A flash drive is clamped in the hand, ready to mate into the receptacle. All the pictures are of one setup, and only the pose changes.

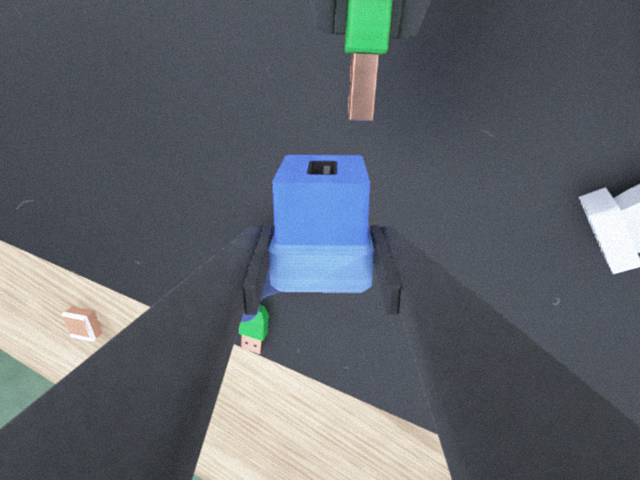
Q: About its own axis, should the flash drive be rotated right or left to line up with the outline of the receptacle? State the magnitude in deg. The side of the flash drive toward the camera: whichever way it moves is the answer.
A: 0.0°

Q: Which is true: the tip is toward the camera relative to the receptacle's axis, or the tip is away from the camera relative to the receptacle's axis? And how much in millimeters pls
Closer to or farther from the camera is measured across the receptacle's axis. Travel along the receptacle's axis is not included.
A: toward, 3.1 mm

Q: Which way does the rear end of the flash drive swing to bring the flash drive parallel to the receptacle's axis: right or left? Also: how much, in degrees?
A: left, 2.6°

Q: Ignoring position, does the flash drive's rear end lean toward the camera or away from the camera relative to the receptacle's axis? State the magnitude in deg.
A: 0.0°

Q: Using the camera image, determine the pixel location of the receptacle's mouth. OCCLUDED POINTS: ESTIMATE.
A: (322, 167)

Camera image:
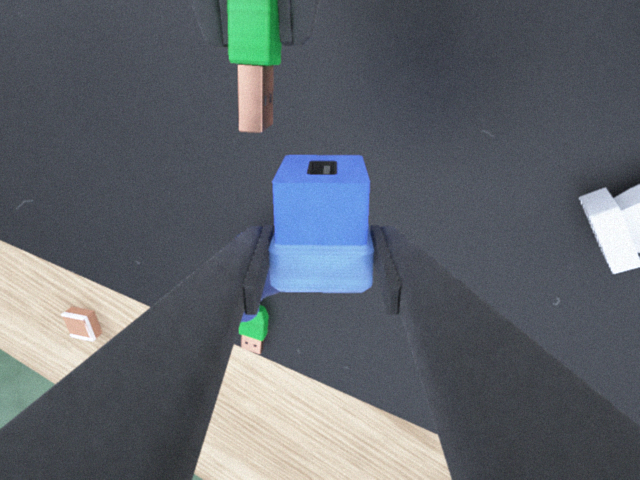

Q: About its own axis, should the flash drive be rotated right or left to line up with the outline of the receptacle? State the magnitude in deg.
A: right, 2.3°

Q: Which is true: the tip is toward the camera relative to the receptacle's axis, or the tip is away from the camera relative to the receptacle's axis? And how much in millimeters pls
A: toward, 3.7 mm

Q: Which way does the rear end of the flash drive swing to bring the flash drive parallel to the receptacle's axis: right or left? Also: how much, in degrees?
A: left, 3.4°

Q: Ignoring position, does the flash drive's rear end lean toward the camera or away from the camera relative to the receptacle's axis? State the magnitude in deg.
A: toward, 0.5°

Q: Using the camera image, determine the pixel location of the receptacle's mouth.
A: (322, 167)

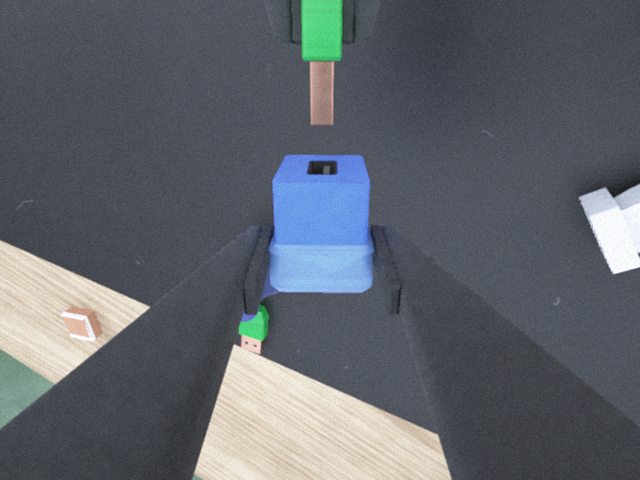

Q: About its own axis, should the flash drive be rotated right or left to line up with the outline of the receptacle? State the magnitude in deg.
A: 0.0°

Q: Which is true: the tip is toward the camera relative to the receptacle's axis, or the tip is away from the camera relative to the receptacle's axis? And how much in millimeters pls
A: 0.0 mm

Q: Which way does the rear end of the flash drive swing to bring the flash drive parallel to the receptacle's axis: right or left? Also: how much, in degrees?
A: 0.0°

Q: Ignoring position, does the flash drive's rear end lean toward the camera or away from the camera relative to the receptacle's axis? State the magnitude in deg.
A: 0.0°

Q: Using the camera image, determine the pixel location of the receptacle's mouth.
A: (322, 167)
